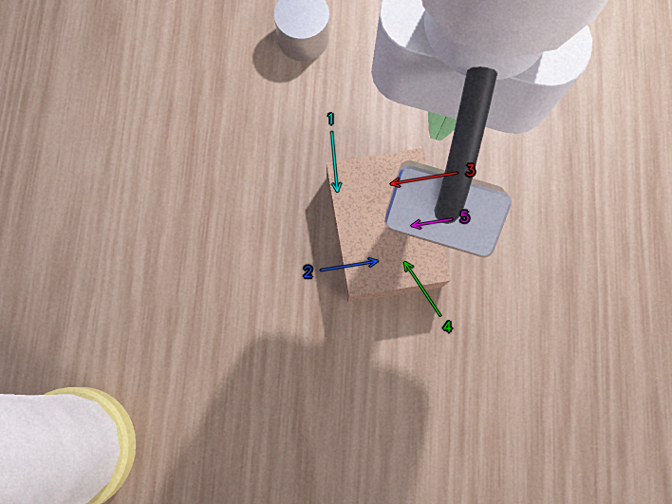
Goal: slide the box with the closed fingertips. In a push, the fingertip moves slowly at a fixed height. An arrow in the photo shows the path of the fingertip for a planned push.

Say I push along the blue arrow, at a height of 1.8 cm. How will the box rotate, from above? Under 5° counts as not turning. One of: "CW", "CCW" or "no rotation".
CCW
